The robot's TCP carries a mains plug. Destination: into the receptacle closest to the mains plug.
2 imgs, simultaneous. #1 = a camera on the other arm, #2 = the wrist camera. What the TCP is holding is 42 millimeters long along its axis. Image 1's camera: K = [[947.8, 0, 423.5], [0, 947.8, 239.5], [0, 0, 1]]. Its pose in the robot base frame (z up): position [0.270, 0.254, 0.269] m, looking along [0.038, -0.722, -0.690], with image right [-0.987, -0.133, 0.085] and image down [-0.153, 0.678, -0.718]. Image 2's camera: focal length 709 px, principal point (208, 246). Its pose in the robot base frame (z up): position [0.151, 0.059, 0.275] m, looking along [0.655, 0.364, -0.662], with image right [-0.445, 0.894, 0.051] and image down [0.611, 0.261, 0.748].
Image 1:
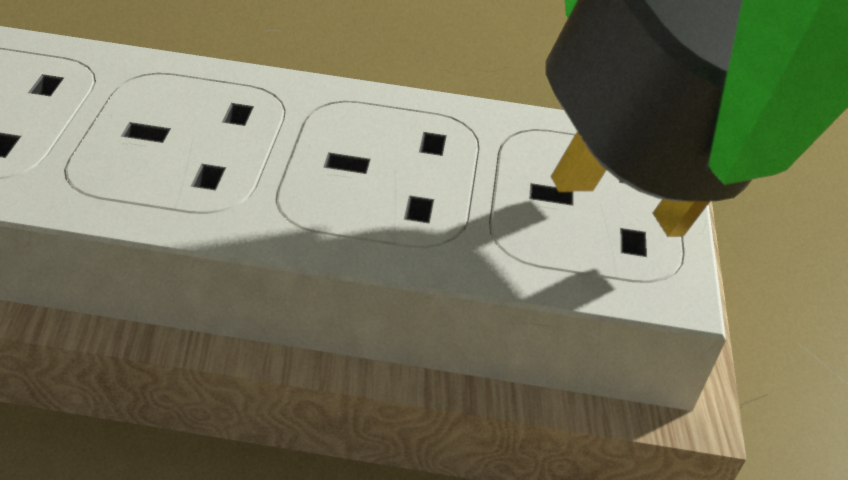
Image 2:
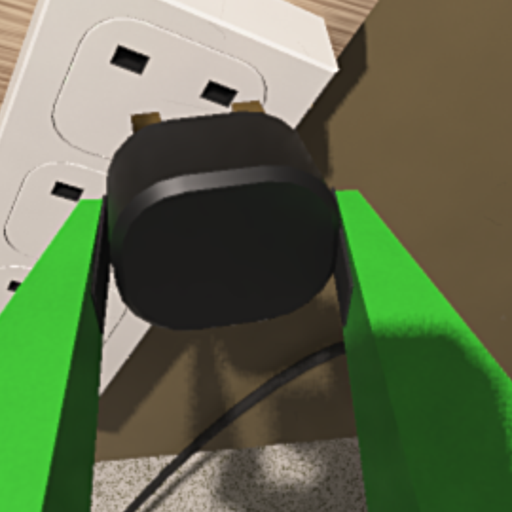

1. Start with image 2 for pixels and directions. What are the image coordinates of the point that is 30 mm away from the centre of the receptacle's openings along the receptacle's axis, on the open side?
(159, 199)
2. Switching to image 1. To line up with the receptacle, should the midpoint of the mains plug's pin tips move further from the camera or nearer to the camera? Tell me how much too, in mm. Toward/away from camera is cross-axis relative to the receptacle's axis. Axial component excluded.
further, 9.2 mm
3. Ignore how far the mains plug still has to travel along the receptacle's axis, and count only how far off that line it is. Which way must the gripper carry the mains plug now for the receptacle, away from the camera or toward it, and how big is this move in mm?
Away from the camera, 9.2 mm.
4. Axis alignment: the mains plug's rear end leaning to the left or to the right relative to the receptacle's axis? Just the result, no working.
right
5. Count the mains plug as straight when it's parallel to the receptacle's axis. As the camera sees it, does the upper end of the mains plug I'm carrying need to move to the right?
No
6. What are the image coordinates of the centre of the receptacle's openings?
(587, 199)
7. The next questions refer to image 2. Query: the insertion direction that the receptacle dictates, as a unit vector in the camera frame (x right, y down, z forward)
[-0.05, -0.75, 0.66]
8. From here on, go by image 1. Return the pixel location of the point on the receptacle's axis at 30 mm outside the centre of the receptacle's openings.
(619, 80)
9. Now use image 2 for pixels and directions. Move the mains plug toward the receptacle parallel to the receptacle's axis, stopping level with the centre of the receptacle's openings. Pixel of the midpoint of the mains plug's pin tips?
(196, 120)
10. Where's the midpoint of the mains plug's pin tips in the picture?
(198, 153)
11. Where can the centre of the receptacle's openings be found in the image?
(158, 108)
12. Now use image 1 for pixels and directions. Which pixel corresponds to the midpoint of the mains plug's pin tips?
(602, 185)
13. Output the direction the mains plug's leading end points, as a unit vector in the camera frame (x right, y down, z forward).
[-0.33, 0.67, 0.67]
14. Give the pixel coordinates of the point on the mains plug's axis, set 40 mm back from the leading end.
(711, 15)
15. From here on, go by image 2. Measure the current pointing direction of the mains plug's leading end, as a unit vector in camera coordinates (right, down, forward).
[-0.15, -0.57, 0.81]
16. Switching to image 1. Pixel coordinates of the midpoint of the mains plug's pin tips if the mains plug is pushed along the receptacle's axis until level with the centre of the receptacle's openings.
(589, 230)
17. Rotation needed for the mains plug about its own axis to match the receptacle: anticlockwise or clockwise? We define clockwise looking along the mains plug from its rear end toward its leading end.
clockwise
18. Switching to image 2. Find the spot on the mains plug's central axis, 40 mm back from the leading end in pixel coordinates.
(228, 255)
